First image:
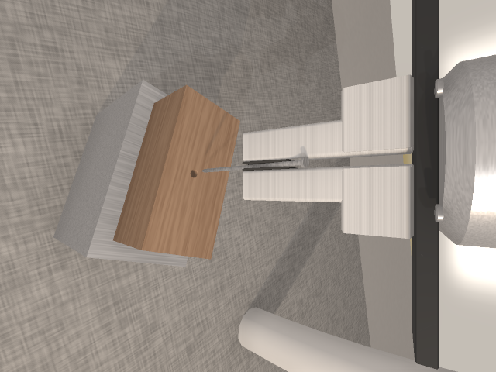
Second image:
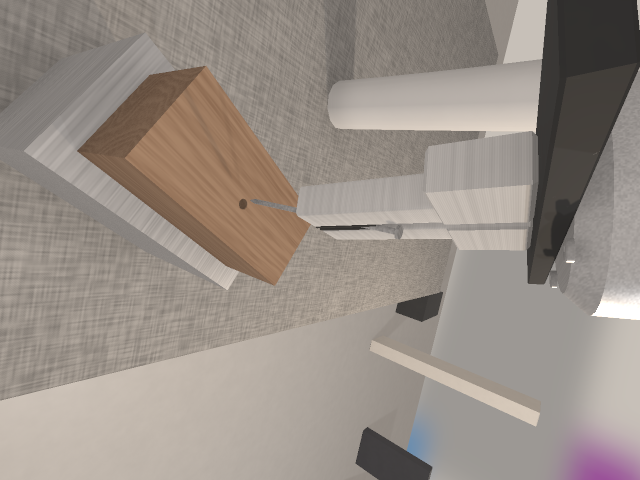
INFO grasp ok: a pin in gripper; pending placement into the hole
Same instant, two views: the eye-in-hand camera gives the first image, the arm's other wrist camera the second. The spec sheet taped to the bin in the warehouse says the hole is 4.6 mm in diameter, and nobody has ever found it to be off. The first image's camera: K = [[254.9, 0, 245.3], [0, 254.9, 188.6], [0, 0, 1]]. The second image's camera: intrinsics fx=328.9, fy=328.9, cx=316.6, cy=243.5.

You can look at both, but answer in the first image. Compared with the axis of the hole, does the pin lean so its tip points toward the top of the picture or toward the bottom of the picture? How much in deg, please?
1° up
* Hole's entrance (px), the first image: [194, 173]
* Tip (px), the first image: [201, 171]
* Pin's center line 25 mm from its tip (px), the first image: [230, 168]
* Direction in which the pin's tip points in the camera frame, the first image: [-0.71, 0.00, 0.70]
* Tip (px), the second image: [250, 200]
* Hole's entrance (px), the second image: [243, 203]
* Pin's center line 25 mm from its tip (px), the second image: [294, 209]
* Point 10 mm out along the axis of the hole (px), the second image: [259, 207]
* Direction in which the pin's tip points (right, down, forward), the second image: [-0.80, -0.22, 0.56]
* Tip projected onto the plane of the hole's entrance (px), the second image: [243, 198]
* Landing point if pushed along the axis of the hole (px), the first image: [196, 171]
